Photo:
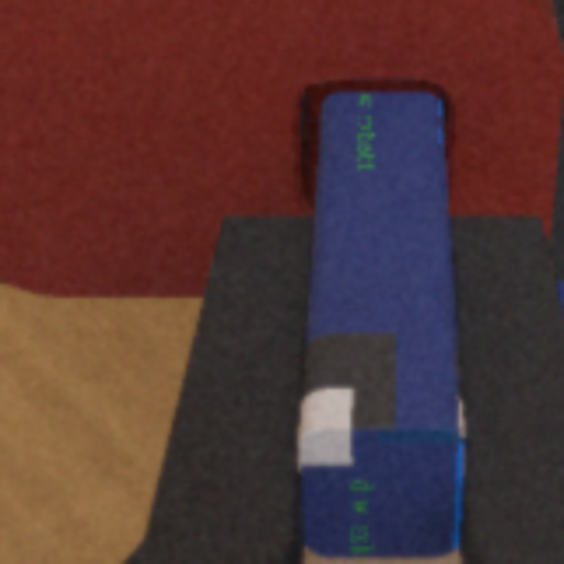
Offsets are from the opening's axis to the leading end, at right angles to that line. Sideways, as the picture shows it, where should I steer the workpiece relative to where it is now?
Further left

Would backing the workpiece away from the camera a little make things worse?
No

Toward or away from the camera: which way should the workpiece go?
Away from the camera

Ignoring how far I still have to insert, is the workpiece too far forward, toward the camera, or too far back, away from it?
It's too far forward.
